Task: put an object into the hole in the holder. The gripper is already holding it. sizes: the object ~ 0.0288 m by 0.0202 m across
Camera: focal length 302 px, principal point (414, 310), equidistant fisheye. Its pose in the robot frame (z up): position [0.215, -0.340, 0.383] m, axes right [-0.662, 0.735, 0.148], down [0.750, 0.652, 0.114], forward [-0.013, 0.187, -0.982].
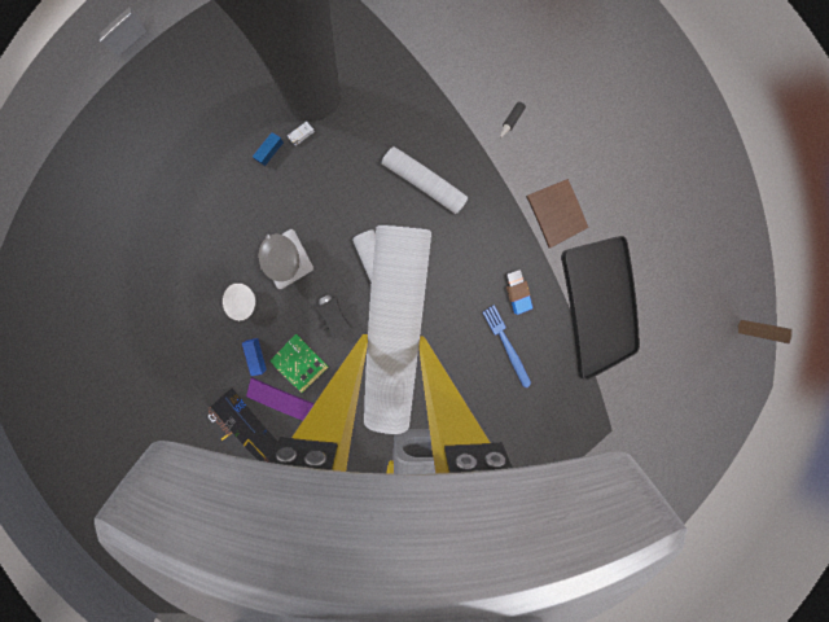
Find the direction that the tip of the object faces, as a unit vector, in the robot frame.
[0.79, 0.60, -0.15]

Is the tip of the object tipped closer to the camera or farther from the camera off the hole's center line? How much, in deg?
2° closer

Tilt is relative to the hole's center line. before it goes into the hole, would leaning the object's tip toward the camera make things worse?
yes

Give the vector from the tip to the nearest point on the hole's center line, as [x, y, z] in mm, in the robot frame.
[-14.5, 19.9, 7.8]

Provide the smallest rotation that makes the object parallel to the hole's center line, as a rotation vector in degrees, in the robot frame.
[-1, 2, 2]

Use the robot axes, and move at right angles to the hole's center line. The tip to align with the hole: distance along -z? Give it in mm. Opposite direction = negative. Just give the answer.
-7.8

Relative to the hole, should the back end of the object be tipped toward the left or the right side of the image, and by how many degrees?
Toward the left side, 2 degrees

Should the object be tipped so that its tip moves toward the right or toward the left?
Its tip should move toward the right.

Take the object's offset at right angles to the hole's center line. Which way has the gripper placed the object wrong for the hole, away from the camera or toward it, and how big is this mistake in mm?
Away from the camera, 3.9 mm.

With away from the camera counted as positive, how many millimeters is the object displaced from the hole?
3.9 mm

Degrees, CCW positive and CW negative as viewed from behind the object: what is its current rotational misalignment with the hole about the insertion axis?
-10°

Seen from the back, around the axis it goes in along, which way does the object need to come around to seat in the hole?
Counterclockwise
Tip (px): (386, 424)
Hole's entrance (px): (424, 446)
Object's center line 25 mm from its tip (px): (389, 391)
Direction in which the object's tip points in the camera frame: [-0.10, 0.96, 0.25]
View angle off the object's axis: 53°
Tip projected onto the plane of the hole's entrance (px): (386, 439)
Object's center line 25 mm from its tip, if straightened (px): (387, 392)
